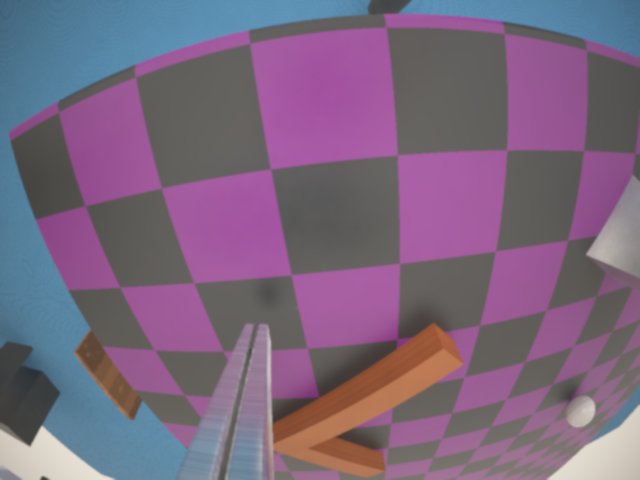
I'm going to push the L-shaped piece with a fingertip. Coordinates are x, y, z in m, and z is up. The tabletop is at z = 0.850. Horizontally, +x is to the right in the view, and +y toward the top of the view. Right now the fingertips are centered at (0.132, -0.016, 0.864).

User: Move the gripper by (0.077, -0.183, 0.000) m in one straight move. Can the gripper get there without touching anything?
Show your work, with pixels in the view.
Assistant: Path of the gripper's tip: (258, 332) to (376, 471)
Height above the table: 0.014 m to 0.014 m
After 0.067 m, a finger hits the L-shaped piece at (326, 418).
Answer: No

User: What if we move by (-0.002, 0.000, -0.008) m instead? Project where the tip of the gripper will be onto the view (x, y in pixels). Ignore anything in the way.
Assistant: (257, 320)

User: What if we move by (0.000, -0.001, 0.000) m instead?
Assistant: (259, 333)

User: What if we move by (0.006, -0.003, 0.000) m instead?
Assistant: (271, 337)

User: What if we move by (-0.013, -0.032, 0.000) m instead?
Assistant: (241, 373)

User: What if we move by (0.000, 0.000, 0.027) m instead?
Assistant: (248, 380)
